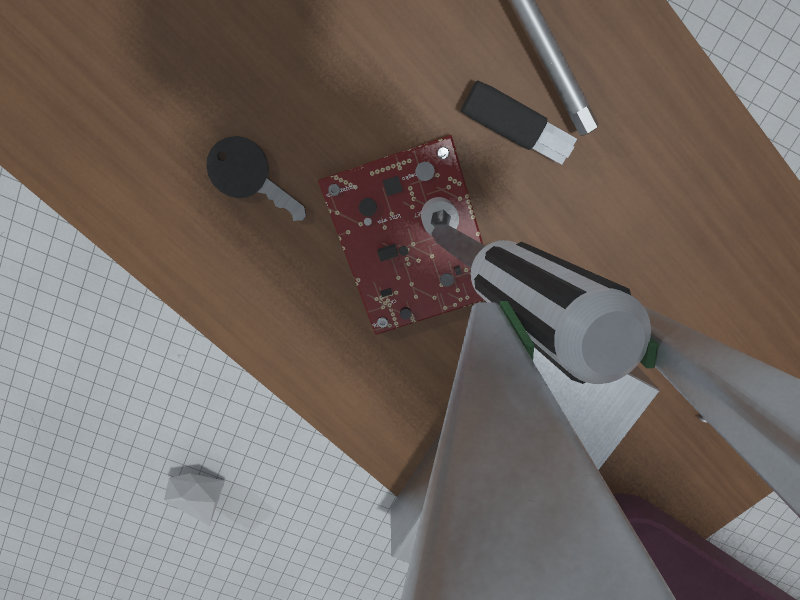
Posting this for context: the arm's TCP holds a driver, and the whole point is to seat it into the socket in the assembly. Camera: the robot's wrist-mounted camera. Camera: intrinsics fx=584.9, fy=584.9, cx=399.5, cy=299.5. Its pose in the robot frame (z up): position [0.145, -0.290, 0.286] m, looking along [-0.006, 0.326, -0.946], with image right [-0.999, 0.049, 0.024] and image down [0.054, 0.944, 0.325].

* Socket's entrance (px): [440, 219]
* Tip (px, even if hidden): [441, 233]
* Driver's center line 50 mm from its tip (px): [475, 255]
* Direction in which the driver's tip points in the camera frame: [-0.16, -0.25, 0.96]
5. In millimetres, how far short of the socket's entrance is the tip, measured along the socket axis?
Can't tell exactly from nearly end-on: probably 0 to 25 mm. A look from the side would settle it.
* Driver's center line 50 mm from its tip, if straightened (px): [455, 266]
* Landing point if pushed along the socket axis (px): [440, 230]
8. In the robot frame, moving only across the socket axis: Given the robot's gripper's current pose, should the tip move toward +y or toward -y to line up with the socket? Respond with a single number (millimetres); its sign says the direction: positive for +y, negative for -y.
-4
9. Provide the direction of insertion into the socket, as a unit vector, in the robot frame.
[0.00, 0.00, -1.00]
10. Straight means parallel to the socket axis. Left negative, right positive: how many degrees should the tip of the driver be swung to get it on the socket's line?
8°
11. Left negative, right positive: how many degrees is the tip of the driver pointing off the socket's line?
-8°
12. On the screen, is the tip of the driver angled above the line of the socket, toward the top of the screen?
No
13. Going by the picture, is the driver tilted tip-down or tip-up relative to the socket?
tip-down
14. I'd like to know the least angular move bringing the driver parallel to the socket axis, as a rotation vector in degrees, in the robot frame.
[-4, 8, 0]
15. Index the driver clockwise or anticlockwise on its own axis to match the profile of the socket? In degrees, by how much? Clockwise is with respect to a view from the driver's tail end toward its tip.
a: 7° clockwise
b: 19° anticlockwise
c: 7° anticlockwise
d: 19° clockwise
b
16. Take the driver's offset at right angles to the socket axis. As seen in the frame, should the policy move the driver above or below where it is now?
Above
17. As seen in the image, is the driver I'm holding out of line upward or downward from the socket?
downward
